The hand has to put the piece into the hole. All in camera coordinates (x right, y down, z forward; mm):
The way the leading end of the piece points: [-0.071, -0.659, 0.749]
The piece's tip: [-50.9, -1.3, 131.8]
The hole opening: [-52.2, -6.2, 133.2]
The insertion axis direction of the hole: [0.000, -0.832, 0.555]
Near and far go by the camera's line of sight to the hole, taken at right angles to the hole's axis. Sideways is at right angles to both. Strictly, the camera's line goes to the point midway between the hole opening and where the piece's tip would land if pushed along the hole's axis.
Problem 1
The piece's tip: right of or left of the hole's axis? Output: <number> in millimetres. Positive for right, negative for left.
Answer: 1.9
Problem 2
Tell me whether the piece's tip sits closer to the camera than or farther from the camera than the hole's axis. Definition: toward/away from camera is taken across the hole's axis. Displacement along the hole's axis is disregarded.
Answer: farther
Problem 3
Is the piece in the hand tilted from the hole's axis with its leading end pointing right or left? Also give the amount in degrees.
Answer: right, 3°
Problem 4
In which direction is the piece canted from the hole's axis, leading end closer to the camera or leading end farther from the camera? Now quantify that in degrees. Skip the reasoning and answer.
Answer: farther, 15°
